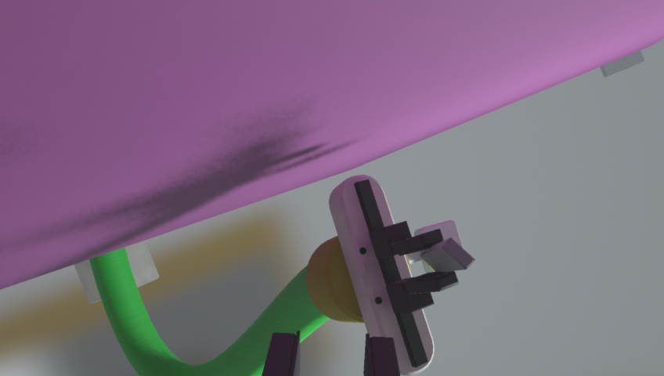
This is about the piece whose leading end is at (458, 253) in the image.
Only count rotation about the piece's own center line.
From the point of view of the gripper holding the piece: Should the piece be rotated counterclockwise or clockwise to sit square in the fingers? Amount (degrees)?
28° counterclockwise
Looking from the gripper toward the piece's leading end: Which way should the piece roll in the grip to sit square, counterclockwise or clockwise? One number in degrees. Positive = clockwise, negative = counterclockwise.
-28
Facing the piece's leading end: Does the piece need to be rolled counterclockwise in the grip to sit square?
no
